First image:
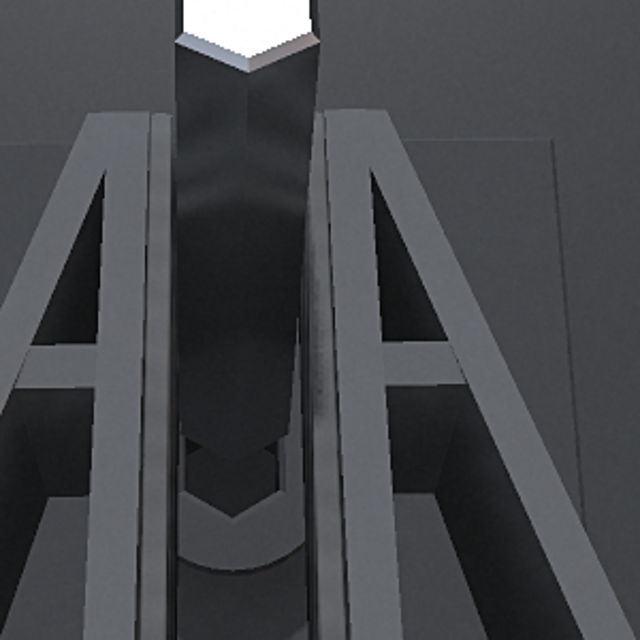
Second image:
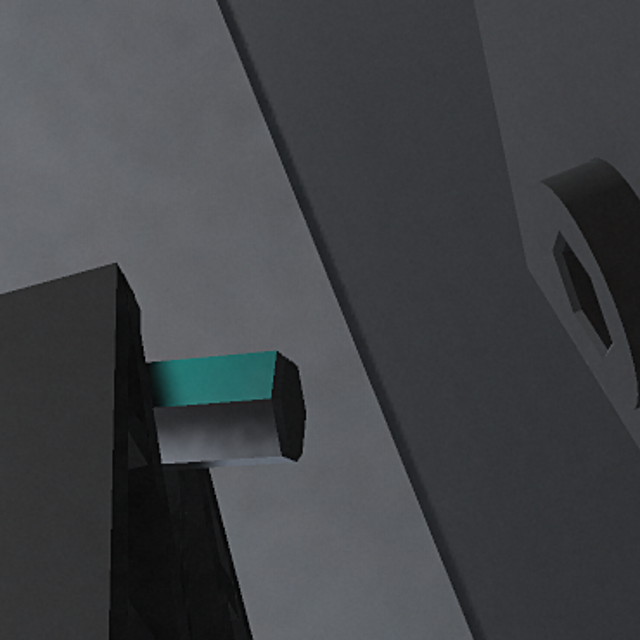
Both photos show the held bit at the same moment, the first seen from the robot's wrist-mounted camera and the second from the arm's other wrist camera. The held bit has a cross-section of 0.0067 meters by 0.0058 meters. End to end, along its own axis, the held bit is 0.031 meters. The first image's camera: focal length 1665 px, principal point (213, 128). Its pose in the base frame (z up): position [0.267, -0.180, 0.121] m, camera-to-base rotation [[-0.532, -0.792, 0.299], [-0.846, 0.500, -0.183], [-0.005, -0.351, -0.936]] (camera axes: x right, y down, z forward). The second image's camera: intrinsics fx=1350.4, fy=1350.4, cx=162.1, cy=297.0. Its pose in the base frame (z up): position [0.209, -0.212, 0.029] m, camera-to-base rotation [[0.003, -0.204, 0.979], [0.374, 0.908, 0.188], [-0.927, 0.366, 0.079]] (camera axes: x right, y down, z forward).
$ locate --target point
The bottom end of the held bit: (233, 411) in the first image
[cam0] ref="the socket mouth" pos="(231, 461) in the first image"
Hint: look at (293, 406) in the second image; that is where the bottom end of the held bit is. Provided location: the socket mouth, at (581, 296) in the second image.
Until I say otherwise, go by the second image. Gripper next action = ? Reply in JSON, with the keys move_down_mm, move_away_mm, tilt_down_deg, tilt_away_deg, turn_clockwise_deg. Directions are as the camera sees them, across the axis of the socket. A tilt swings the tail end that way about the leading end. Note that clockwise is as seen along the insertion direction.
{"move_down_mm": 0.0, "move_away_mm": 0.0, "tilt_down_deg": 16, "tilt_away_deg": -13, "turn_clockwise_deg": 0}
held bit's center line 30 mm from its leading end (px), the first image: (246, 17)
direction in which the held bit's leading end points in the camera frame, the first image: [-0.01, 0.66, 0.75]
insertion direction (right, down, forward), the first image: [0.00, 0.35, 0.94]
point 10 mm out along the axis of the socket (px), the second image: (408, 362)
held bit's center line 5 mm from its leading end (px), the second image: (207, 413)
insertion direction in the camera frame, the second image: [0.93, -0.37, -0.08]
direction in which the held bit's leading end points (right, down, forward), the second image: [0.94, -0.10, -0.32]
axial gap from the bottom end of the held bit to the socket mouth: 17 mm
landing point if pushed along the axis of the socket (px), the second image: (581, 296)
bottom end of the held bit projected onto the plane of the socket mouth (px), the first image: (231, 461)
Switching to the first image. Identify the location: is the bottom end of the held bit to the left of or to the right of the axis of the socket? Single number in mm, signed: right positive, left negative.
0
